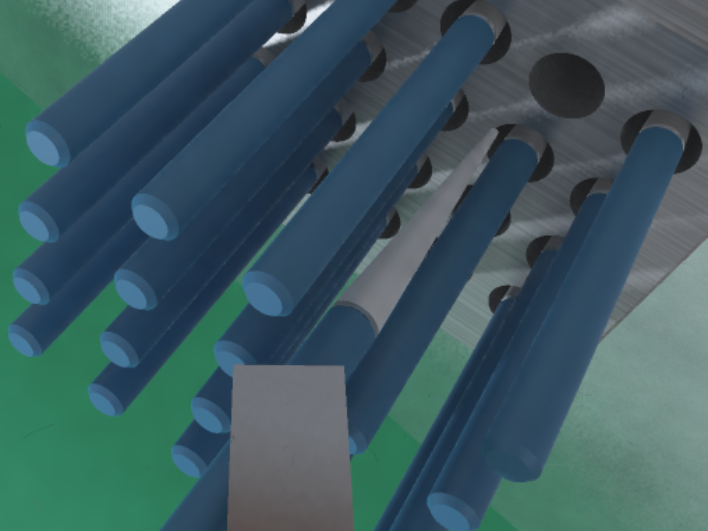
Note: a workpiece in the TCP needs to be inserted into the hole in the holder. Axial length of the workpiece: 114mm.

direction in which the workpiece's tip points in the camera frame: [0.55, -0.58, 0.61]

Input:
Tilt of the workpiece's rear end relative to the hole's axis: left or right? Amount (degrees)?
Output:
left, 2°

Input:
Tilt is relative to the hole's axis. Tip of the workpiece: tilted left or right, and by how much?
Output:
Right by 2°

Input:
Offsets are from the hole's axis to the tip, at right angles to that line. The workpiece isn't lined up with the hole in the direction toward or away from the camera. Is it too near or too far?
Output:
Too far

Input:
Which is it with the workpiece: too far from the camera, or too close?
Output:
Too far from the camera, 8.4 mm.
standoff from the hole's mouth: 8.7 mm
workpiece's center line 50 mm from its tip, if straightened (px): (353, 339)
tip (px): (494, 131)

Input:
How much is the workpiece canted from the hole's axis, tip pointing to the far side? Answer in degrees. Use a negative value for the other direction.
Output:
-1
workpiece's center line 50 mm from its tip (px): (342, 336)

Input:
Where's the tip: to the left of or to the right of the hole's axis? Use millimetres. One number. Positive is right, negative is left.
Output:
-5.7

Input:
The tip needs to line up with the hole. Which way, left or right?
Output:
right
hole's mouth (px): (566, 86)
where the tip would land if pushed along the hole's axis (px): (513, 103)
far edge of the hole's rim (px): (548, 112)
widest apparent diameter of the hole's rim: 78 px
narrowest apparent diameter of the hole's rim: 63 px
